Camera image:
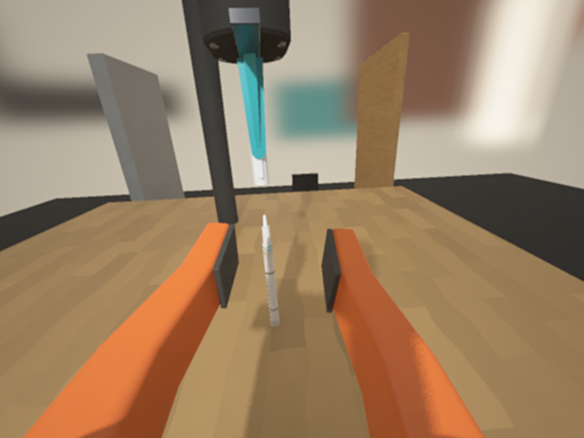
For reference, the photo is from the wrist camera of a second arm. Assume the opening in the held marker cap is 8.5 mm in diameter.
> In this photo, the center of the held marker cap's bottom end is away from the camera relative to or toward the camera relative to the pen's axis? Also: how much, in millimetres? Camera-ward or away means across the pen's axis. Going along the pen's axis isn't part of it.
Can't tell exactly from this view: probably between 3 mm toward and 8 mm away. A closer look or another angle would help.
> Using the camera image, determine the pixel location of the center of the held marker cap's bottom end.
(261, 183)
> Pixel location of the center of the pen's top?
(264, 215)
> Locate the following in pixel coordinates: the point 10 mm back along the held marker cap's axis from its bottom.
(260, 171)
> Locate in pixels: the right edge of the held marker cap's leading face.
(269, 183)
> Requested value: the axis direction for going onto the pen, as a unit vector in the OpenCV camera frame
[0.05, 0.93, 0.37]
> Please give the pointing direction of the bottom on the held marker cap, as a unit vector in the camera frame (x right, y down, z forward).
[0.05, 0.93, 0.37]
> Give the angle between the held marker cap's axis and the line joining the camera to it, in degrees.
77.2
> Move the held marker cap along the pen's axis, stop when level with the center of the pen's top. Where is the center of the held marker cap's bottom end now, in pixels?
(264, 215)
